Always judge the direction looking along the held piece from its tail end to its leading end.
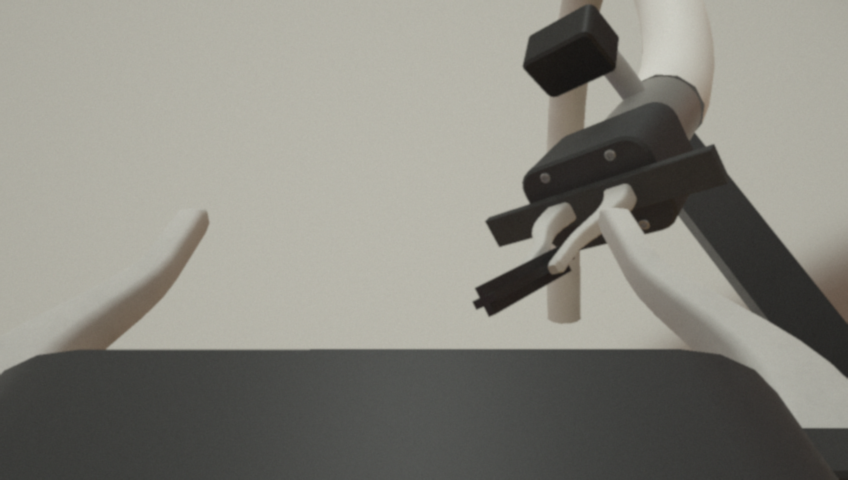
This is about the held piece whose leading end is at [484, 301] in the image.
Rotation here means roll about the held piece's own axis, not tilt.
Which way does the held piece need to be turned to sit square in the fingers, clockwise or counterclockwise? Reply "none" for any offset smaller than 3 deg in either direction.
counterclockwise
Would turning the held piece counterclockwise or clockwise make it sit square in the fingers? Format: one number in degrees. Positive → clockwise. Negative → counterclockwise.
-10
